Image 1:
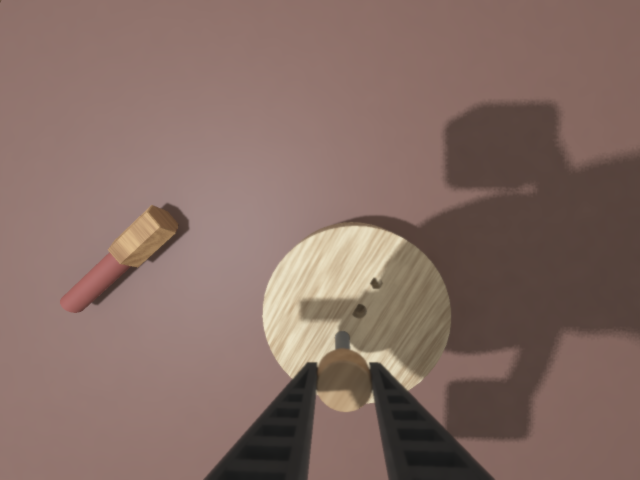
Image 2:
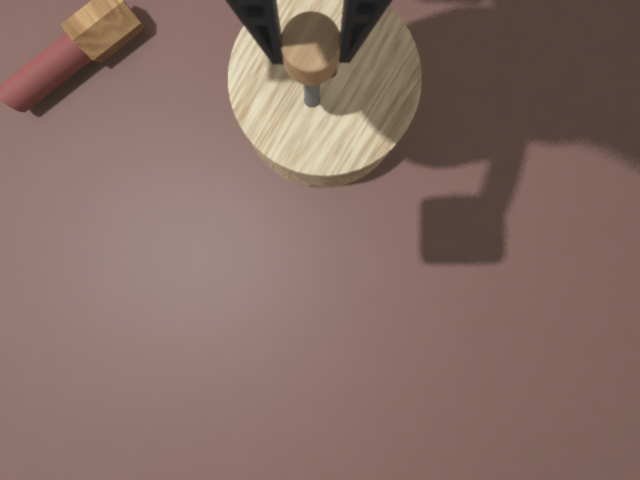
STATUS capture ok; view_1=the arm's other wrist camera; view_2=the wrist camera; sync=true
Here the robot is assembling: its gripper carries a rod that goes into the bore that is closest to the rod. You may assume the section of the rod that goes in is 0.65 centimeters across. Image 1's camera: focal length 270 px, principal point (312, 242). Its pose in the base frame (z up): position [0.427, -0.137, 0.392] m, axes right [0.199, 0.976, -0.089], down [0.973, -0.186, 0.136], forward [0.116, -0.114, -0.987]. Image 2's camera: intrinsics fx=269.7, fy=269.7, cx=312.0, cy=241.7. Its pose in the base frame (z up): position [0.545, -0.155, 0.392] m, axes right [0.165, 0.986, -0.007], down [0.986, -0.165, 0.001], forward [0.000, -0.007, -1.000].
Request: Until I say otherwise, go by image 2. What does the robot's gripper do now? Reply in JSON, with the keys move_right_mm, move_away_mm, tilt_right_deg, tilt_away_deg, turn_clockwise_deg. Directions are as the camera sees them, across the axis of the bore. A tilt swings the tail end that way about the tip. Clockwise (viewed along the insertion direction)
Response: {"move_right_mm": 0.0, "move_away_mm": -0.2, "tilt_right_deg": 0, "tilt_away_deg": 0, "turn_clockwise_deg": 0}
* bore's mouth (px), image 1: (342, 337)
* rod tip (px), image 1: (342, 337)
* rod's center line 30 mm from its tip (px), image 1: (343, 380)
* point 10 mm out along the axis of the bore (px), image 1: (342, 349)
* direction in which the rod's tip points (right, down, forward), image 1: [0.09, -0.14, 0.99]
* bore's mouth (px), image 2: (312, 99)
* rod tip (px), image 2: (311, 99)
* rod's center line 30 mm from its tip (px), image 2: (311, 48)
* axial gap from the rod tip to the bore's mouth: 0.2 mm
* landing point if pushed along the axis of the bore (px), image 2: (311, 99)
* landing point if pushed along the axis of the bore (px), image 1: (342, 337)

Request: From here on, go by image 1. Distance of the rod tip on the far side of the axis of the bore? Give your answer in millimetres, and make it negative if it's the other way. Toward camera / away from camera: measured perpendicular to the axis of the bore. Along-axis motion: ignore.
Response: -0.2
